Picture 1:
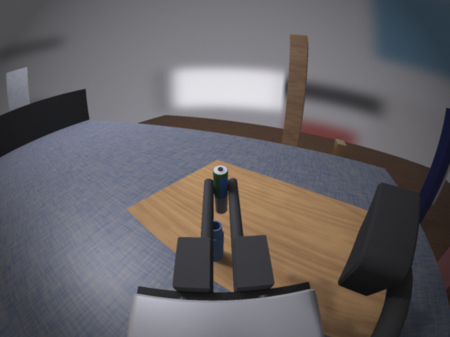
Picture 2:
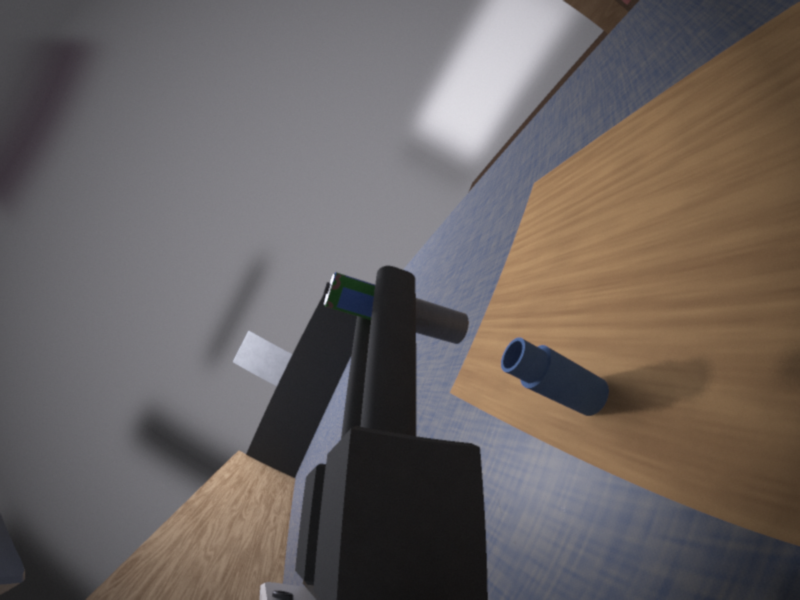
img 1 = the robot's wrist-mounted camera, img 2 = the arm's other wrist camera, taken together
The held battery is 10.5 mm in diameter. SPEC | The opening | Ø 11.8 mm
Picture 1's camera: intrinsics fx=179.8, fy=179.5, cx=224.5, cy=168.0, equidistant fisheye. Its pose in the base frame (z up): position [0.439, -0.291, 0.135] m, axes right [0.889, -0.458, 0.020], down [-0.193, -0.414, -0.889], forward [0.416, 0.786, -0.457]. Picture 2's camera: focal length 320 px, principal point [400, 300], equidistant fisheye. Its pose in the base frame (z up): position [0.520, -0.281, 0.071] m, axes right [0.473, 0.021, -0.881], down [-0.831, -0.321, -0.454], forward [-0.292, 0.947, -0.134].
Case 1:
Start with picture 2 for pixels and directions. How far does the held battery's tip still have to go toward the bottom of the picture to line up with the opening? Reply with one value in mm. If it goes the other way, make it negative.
-0.3
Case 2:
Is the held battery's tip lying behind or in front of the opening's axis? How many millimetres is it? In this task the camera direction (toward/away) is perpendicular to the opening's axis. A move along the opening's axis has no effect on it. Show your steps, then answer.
Picture 2: tip at [460, 328], opening at [512, 354]
Picture 1: tip at [221, 209], opening at [214, 225]
Let g be the gap along the axis, d the offset away from picture 2's camera, and s the offset downward in picture 2
s ≈ 0.3 mm
In picture 2 it looks 18.9 mm out along the axis: 0.87 g + 0.5 d = 18.9
In picture 1 it looks 6.0 mm across the axis (right is positive): -0.65 d - 0.76 s = 6.0
Solving: g = 27.2 mm, d = -9.6 mm
Answer: In front, 9.6 mm
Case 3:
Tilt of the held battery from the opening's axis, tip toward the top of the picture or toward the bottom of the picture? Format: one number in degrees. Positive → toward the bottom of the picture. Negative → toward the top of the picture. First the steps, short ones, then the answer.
Tip at [460, 328]
30 mm back along its center line: [374, 302]
If it were straight, that would be at [379, 286]
The difference has a component of 16.3 px toward the bottom of the picture
At about 3.29 px/mm, that's 16.3 / 3.29 = 5.0 mm
Its tail end leans asin(5.0 / 30) = 10° that way, so its tip points toward the top of the picture
Answer: -10
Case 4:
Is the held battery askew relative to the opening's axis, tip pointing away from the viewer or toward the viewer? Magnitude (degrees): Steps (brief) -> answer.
If it were straight, the held battery would be seen about 70° from end-on
It's seen about 62° from end-on
Its tail end leans 70 - 62 = 8° toward the viewer, so its tip points away from the viewer
Answer: Away, 8°
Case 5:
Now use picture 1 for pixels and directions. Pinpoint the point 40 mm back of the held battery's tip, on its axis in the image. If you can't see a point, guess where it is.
[220, 174]
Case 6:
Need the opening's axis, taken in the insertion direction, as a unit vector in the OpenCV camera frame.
[-0.02, 0.89, 0.46]
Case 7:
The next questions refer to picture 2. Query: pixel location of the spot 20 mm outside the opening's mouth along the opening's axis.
[470, 332]
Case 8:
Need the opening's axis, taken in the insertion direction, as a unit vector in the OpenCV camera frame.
[0.88, 0.45, 0.13]
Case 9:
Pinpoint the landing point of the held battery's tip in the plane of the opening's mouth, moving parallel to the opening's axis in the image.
[523, 361]
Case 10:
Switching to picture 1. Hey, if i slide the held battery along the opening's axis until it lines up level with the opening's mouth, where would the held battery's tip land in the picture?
[221, 231]
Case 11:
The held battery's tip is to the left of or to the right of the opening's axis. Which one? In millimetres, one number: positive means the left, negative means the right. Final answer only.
-6.2
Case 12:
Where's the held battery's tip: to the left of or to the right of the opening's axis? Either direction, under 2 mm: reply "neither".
Right
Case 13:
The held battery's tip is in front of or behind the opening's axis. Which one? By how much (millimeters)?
In front, 7.4 mm
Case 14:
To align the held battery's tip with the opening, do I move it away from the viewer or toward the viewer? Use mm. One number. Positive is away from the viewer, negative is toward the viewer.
7.4
